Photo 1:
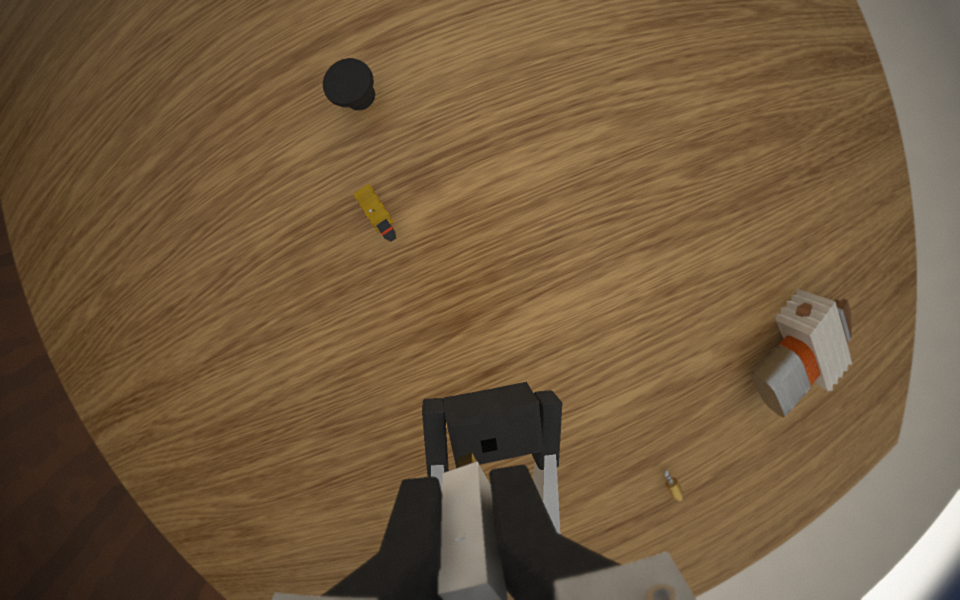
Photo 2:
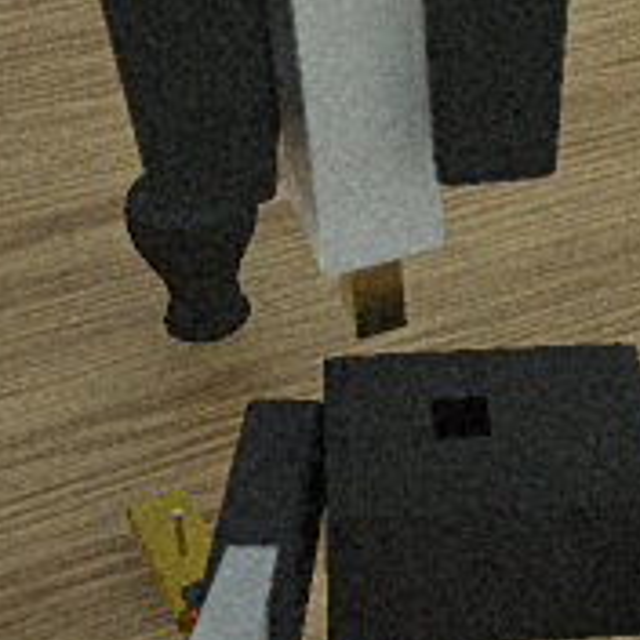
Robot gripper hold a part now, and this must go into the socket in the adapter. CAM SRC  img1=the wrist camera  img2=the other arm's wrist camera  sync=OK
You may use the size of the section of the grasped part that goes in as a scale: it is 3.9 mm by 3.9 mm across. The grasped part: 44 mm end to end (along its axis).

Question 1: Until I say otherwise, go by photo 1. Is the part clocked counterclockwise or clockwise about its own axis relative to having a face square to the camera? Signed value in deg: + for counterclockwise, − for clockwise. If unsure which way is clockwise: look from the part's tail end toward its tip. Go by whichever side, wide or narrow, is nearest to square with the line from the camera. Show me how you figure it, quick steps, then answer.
Across its tip, its midline runs from (460, 462) to (474, 457)
Square to the camera, that would run from (460, 460) to (475, 459)
So it's rolled about 22° counterclockwise
Answer: 22
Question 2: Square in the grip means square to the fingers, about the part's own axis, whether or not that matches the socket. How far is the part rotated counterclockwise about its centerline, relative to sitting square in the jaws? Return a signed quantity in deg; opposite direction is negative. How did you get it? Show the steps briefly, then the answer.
Across its tip, its midline runs from (460, 462) to (474, 457)
Square in the fingers, that would run from (460, 460) to (475, 458)
So it's rolled about 15° counterclockwise
Answer: 15
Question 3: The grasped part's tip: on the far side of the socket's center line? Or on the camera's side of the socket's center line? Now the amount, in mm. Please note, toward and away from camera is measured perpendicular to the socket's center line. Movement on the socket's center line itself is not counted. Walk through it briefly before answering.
Photo 1: tip at (467, 459), socket at (489, 445)
Photo 2: tip at (374, 318), socket at (460, 417)
Let g be the gap along the axis, d the offset away from photo 1's camera, and s the offset to the right in photo 1
s ≈ -6.5 mm
In photo 1 it looks 2.2 mm out along the axis: 0.57 g + 0.82 d + 0.04 s = 2.2
In photo 2 it looks 7.0 mm out along the axis: 0.74 g - 0.66 d + 0.11 s = 7.0
Solving: g = 8.1 mm, d = -2.6 mm
Answer: Camera's side, 2.6 mm
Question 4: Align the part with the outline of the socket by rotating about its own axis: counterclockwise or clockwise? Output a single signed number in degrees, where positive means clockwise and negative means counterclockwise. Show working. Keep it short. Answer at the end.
Across its tip, its midline runs from (460, 462) to (474, 457)
Matched to the socket, that would run from (460, 460) to (475, 458)
So it's rolled about 14° counterclockwise
Answer: 14
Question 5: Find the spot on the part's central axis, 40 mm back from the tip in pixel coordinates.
(473, 585)
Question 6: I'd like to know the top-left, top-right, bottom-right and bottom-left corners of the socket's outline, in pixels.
(480, 440), (495, 437), (497, 450), (482, 453)
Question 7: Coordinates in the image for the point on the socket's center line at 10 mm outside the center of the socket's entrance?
(495, 465)
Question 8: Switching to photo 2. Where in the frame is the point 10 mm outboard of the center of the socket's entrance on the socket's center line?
(464, 314)
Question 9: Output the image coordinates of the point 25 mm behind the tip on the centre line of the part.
(345, 38)
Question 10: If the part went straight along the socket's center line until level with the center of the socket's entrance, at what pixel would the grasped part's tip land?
(374, 401)
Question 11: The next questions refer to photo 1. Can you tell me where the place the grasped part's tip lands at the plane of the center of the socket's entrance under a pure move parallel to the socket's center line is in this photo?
(464, 443)
